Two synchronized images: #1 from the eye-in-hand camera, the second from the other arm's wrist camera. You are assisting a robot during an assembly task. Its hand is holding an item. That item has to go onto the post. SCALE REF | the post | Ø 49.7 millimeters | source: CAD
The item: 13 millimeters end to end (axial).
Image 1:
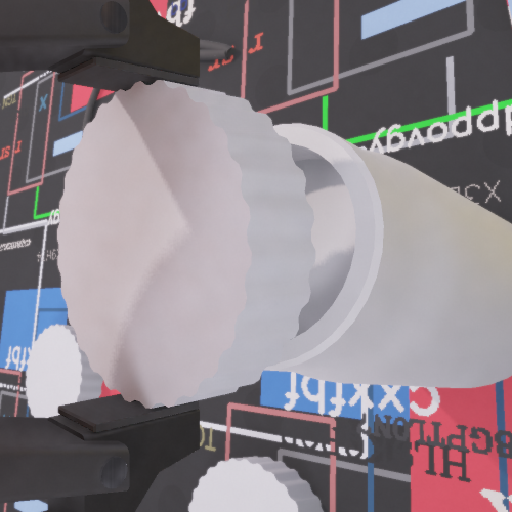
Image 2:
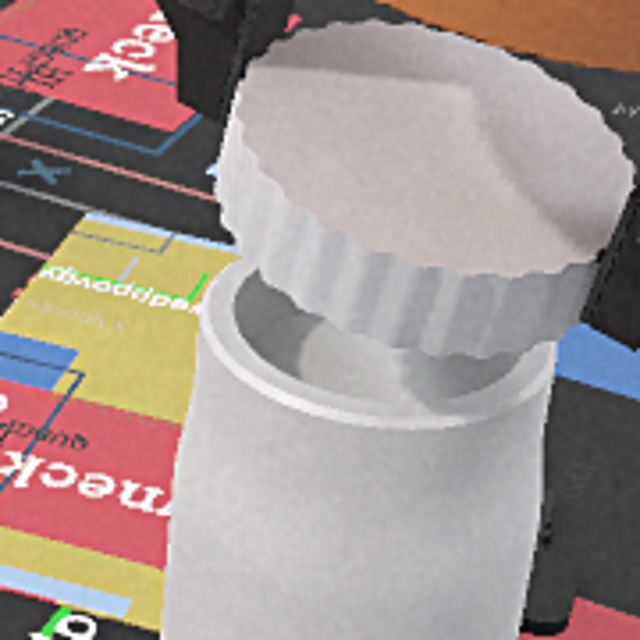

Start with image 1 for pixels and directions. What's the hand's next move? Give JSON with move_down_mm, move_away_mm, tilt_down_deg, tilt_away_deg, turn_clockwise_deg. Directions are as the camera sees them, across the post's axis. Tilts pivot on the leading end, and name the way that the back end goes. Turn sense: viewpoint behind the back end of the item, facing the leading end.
{"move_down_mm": -3.5, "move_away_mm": -0.7, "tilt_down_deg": -11, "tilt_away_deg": -2, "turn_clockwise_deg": 0}

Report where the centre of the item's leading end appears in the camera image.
(192, 243)

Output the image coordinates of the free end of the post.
(261, 242)

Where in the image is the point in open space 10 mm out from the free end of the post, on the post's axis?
(228, 232)

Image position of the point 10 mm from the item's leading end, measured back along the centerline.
(148, 243)

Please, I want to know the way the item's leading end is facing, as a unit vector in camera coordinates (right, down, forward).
[0.81, 0.00, 0.59]

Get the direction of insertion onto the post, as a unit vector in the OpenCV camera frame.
[0.75, 0.19, 0.64]

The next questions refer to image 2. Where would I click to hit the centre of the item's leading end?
(412, 218)

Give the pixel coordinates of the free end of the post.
(379, 318)

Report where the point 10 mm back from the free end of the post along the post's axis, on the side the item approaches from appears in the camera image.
(388, 256)

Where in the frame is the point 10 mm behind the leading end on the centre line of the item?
(432, 160)

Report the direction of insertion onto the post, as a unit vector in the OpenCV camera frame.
[-0.10, 0.87, 0.48]

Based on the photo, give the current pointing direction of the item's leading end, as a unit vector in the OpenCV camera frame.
[-0.22, 0.77, 0.60]

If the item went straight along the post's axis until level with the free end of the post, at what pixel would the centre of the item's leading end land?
(397, 330)

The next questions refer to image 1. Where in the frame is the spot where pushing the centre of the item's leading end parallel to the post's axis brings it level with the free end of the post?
(253, 258)

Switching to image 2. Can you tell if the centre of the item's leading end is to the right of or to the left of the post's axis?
right

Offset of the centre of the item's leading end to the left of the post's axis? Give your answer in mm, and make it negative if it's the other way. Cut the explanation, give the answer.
-2.6
